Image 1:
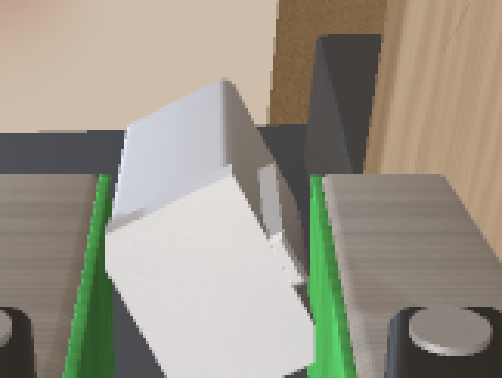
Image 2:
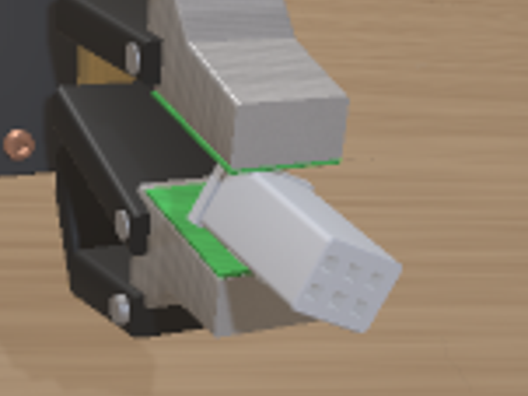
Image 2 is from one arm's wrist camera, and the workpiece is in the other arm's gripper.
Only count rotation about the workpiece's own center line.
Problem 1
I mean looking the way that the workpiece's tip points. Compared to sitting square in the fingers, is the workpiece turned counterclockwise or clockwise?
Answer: Counterclockwise
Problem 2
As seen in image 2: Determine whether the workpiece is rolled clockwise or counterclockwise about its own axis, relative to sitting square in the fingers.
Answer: Clockwise
